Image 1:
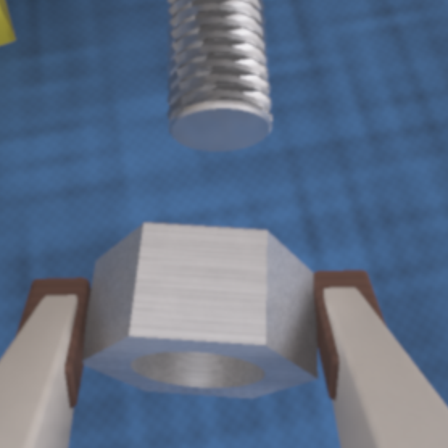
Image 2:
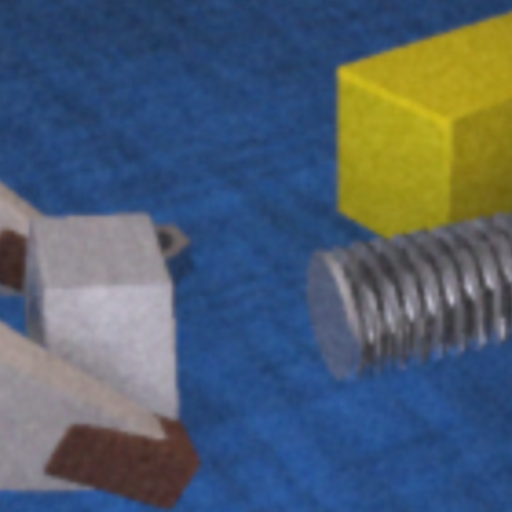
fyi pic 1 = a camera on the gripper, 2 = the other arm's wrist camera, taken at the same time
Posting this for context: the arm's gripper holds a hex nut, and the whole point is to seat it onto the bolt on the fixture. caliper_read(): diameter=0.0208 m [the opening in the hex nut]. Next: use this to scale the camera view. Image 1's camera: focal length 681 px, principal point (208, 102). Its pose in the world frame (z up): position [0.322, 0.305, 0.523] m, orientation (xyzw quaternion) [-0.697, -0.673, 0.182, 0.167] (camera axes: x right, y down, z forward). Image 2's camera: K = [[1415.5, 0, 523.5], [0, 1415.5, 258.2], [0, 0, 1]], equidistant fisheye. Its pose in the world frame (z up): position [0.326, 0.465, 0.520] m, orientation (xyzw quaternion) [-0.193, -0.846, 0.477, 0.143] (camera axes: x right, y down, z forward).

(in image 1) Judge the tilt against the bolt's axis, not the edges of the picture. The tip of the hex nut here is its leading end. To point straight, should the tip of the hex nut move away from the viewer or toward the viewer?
toward

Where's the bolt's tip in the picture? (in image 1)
(220, 131)

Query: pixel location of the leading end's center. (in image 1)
(205, 266)

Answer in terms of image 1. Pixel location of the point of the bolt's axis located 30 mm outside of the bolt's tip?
(226, 295)

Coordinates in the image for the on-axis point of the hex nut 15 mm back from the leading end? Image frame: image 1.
(198, 357)

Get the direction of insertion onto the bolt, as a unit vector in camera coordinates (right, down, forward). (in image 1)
[-0.03, -0.88, 0.48]

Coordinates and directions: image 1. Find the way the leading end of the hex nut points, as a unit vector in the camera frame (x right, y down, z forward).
[0.06, -0.81, 0.58]

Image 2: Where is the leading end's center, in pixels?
(155, 345)

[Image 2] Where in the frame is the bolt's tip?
(328, 317)

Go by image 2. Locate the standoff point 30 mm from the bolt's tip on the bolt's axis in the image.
(125, 361)

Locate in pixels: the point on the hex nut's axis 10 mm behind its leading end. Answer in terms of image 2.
(85, 349)

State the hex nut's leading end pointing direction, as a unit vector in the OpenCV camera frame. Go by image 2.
[0.91, -0.04, 0.42]

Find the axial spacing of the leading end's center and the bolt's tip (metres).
0.0248 m

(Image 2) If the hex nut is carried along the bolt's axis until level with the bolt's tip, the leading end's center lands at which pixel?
(319, 310)

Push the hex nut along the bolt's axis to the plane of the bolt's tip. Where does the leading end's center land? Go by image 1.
(201, 133)
